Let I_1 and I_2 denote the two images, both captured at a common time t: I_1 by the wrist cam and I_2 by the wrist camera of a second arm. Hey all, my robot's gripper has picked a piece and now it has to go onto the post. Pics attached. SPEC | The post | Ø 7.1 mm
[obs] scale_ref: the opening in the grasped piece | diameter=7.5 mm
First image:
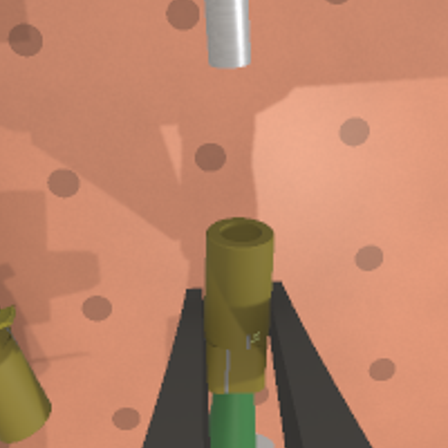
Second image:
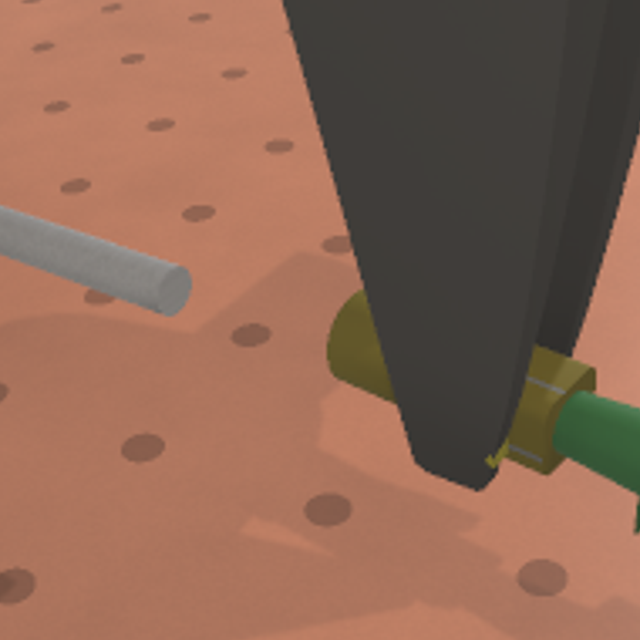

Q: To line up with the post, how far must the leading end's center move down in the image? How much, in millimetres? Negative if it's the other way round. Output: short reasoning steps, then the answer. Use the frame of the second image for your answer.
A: Leading end at x=357, y=333, post at x=174, y=291
Gap along the axis ≈ 29.8 mm
Pushed straight on, it lands at x=171, y=269
Its miss has a component of 19.5 px up in the image
Scale that way ≈ 7.43 px/mm
Offset = 19.5 / 7.43 = 2.6 mm
Final answer: 2.6
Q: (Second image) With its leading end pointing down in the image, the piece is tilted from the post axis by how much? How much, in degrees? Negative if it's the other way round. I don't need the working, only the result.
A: -3
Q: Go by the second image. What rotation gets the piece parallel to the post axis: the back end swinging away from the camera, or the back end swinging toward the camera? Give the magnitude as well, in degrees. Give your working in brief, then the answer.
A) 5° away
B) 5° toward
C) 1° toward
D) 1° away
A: If it were straight, the piece would be seen about 62° from end-on
It's seen about 57° from end-on
Its back end leans 62 - 57 = 5° toward the camera, so its leading end points away from the camera
Final answer: A
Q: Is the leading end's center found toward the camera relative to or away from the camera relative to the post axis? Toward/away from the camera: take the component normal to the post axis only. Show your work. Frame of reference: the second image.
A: The second image: leading end at x=357, y=333, post at x=174, y=291
The first image: leading end at x=240, y=231, post at x=230, y=62
Let g be the gap along the axis, d the offset away from the second image's camera, and s the offset downward in the second image
s ≈ -2.6 mm
In the second image it looks 22.4 mm out along the axis: 0.8 g + 0.6 d + 0.01 s = 22.4
In the first image it looks 29.7 mm out along the axis: 0.97 g - 0.18 d - 0.19 s = 29.7
Solving: g = 29.7 mm, d = -2.2 mm
Final answer: Toward
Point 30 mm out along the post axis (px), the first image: x=239, y=223
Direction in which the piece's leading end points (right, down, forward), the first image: [0.05, -0.95, -0.30]
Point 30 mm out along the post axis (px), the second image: x=359, y=357
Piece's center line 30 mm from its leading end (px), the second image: x=571, y=421
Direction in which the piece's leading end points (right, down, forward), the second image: [-0.79, -0.34, 0.51]
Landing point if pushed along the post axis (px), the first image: x=231, y=68
